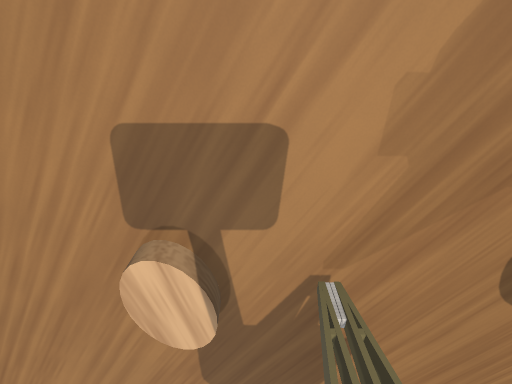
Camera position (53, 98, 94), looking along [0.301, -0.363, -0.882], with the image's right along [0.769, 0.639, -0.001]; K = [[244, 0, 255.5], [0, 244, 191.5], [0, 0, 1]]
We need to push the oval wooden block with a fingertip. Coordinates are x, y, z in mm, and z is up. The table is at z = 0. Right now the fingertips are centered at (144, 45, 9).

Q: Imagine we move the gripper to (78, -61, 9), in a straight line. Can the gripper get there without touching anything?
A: No

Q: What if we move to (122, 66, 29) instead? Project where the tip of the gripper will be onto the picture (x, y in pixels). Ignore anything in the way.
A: (344, 273)
